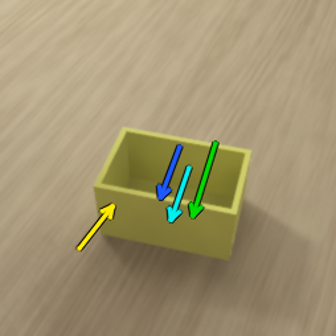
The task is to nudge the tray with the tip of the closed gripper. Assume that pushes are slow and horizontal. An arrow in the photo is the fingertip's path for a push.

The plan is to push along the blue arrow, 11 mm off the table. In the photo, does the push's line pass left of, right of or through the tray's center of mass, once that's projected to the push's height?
Left of it

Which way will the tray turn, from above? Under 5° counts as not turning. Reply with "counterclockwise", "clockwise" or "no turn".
counterclockwise
